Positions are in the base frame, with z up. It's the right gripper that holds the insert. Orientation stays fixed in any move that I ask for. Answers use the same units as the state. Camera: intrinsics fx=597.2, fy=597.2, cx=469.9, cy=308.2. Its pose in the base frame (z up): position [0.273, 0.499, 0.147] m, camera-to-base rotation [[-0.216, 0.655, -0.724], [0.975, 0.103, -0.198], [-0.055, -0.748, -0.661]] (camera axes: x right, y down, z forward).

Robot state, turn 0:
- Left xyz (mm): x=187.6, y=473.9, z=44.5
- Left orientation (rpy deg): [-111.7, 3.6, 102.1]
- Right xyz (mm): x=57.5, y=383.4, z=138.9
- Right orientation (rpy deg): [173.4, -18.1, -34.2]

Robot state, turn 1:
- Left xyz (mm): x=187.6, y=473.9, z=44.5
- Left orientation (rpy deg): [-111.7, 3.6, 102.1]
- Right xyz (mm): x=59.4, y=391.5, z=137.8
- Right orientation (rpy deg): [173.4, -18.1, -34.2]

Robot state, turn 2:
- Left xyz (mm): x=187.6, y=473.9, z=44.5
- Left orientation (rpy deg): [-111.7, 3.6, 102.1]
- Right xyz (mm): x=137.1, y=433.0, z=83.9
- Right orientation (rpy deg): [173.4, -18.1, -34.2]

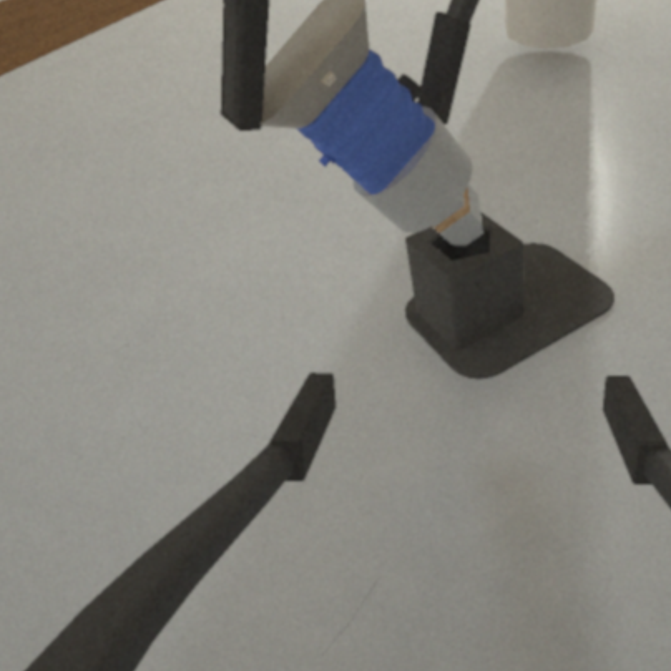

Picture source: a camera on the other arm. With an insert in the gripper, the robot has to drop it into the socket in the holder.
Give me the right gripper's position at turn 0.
x=57.5, y=383.4, z=138.9
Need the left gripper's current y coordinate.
473.9 mm
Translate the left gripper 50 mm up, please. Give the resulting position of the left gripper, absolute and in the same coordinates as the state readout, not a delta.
x=187.6, y=473.9, z=94.5
